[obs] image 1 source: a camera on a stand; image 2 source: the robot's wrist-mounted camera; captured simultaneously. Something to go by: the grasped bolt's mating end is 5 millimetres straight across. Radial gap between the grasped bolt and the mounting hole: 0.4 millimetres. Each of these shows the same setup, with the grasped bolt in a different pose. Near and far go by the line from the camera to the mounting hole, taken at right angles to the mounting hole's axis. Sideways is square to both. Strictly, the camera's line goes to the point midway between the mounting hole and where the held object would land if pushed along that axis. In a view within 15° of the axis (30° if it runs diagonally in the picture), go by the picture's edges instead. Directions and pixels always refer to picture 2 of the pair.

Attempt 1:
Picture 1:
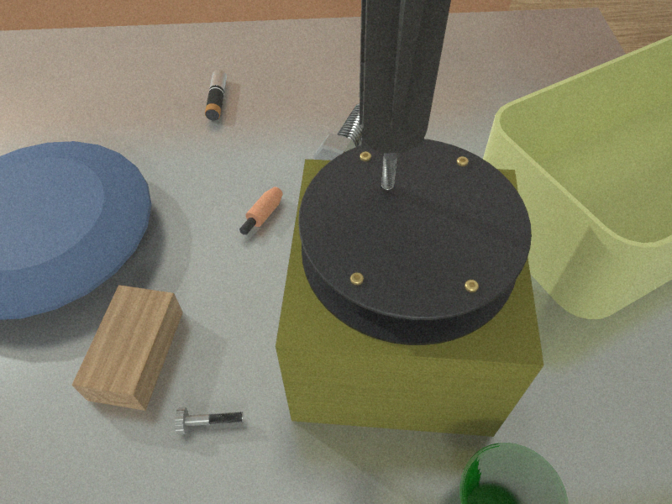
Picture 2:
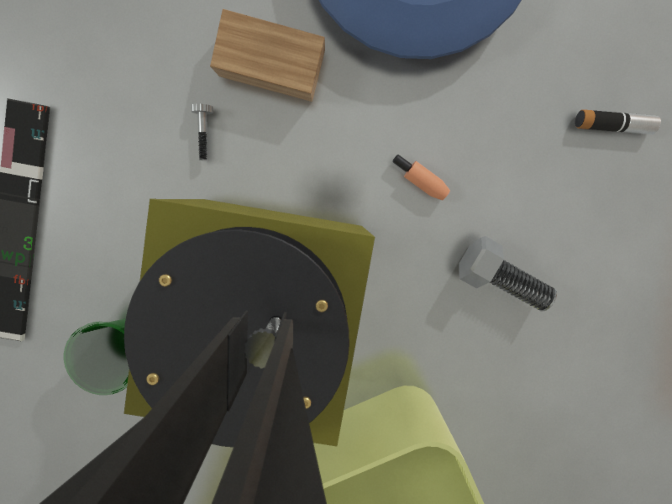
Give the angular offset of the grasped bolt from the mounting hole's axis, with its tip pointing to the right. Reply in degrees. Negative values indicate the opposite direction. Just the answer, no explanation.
0.3

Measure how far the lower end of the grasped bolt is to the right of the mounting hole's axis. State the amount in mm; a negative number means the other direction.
-0.2
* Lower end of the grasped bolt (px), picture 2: x=275, y=323
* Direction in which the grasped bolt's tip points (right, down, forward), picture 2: [-0.01, -0.11, 0.99]

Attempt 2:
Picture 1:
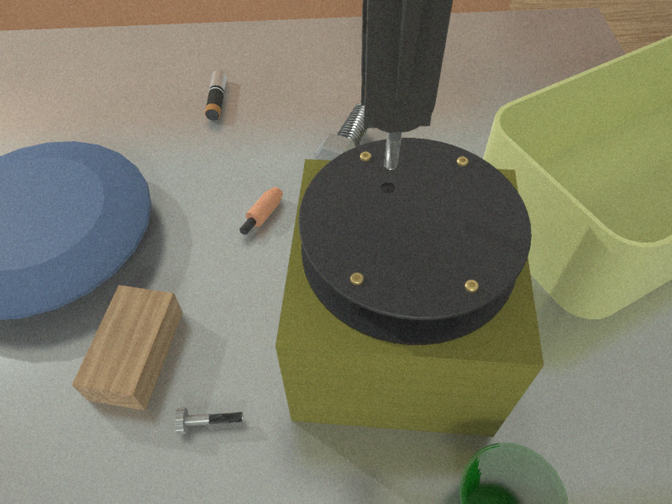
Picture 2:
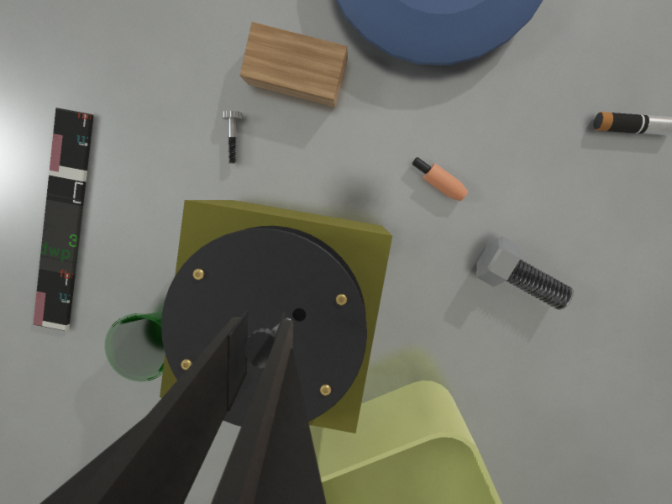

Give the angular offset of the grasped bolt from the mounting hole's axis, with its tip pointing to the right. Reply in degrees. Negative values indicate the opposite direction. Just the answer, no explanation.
5.8

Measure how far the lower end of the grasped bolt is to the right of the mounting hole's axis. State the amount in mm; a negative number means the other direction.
-2.5
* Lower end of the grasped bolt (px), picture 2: x=287, y=324
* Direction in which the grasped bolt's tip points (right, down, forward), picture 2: [0.15, -0.11, 0.98]

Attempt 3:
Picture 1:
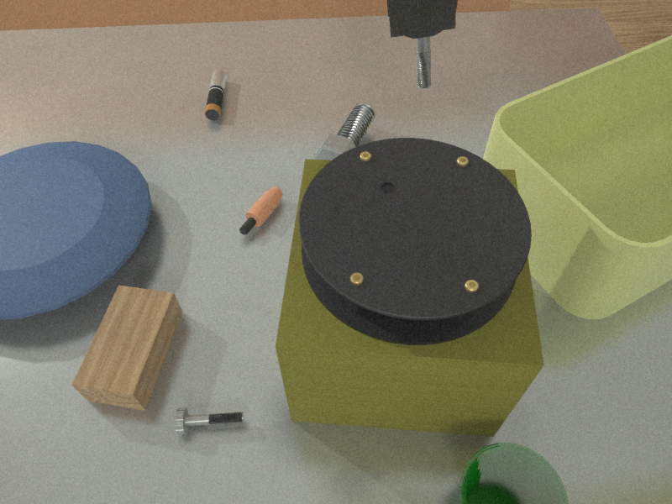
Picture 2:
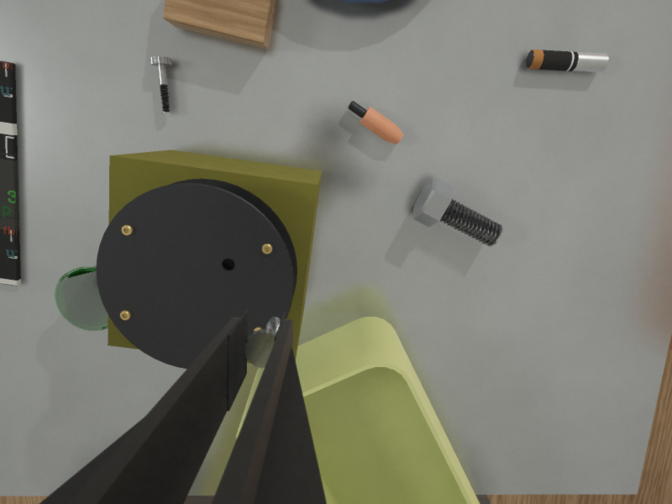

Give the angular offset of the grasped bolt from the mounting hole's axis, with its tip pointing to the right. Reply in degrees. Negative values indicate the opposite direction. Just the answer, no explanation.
3.4

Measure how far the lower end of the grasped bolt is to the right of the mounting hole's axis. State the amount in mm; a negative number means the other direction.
27.6
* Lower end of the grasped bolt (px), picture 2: x=275, y=322
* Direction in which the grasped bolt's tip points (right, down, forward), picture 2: [-0.01, -0.12, 0.99]
